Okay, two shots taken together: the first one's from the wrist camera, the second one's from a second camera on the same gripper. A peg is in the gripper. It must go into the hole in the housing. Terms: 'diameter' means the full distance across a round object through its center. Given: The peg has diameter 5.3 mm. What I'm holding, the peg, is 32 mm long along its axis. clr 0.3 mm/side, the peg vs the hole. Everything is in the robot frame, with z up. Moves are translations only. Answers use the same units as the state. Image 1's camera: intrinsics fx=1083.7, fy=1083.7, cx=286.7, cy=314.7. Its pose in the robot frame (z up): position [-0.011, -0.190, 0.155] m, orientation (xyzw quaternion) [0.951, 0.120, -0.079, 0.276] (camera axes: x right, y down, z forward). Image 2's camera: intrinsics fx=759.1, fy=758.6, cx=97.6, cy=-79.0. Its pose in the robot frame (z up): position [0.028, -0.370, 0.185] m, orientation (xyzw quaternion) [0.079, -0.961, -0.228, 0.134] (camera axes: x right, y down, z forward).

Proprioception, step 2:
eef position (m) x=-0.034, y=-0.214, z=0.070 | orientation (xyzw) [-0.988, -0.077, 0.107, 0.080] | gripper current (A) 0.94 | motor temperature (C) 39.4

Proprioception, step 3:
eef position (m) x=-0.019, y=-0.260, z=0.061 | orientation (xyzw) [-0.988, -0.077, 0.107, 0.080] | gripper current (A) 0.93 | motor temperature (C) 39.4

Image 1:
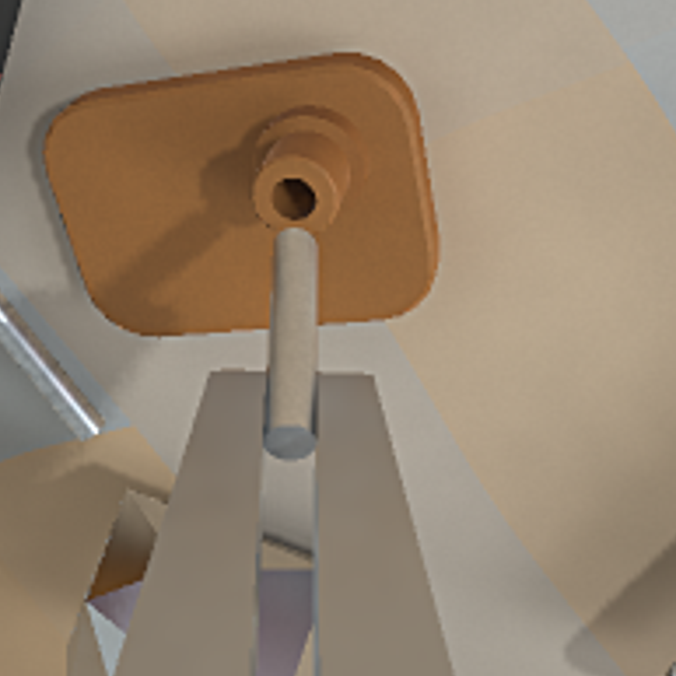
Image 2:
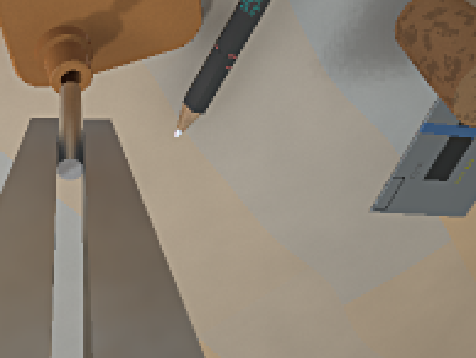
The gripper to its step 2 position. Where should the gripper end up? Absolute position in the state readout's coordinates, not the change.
x=-0.034, y=-0.214, z=0.070
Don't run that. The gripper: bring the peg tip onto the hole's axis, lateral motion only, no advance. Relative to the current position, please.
x=-0.002, y=0.002, z=0.000
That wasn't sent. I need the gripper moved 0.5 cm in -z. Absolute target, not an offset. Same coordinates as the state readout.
x=-0.019, y=-0.260, z=0.056
